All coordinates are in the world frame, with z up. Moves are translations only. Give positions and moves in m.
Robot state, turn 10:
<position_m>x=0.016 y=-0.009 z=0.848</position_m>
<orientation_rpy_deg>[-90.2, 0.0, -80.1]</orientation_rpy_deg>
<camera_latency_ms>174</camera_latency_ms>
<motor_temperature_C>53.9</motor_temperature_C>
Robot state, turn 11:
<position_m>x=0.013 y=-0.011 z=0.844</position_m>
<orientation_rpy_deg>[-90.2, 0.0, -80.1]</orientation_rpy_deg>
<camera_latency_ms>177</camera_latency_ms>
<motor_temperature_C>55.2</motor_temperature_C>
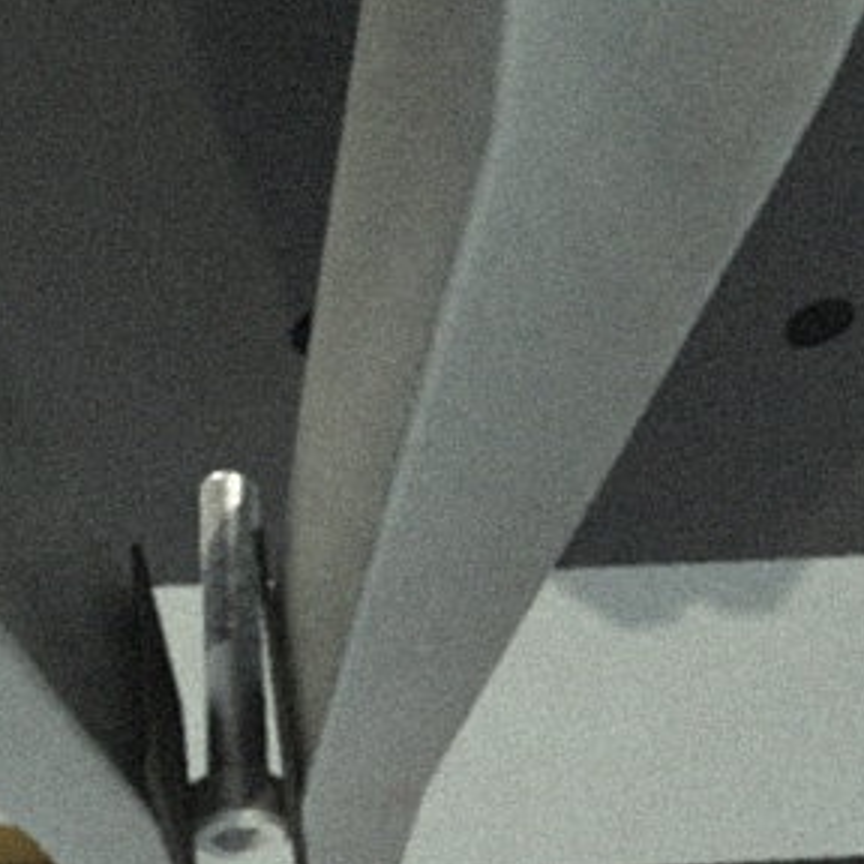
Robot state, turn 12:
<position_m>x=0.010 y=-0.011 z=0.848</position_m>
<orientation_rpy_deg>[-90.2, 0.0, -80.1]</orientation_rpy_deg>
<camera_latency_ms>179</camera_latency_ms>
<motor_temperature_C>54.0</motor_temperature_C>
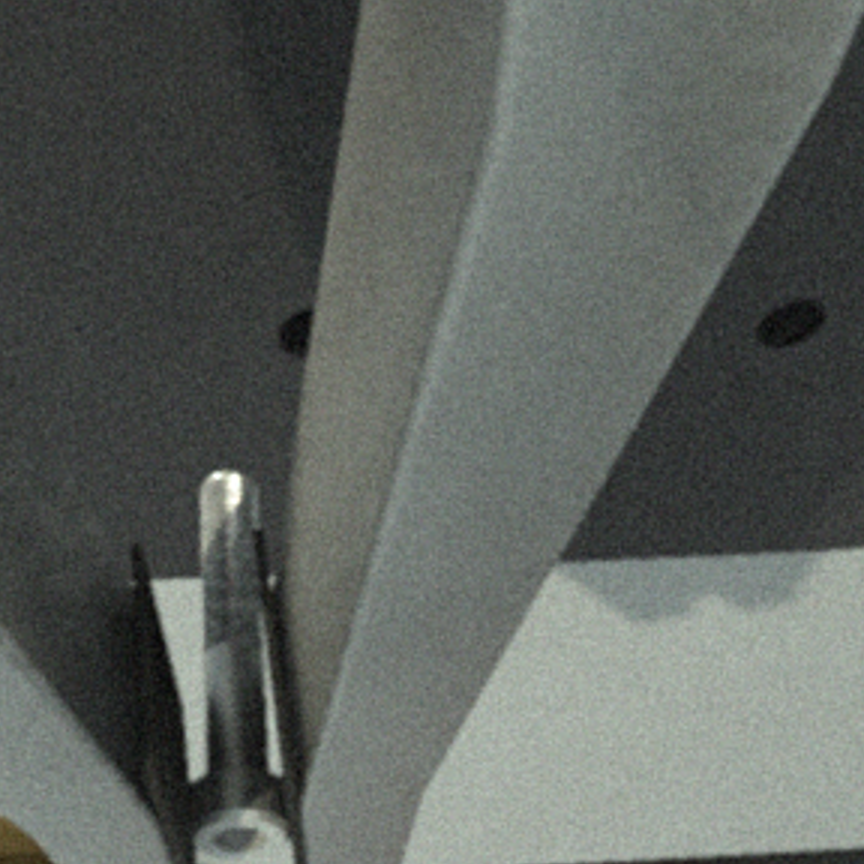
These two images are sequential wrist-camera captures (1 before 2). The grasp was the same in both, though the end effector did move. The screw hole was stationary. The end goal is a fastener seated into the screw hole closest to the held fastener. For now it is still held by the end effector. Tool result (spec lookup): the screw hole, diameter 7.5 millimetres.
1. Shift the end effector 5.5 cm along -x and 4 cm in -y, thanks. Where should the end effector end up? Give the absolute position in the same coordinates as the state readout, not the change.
x=-0.045 y=-0.051 z=0.848
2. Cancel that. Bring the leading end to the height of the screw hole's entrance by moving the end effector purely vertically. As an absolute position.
x=0.010 y=-0.011 z=0.834
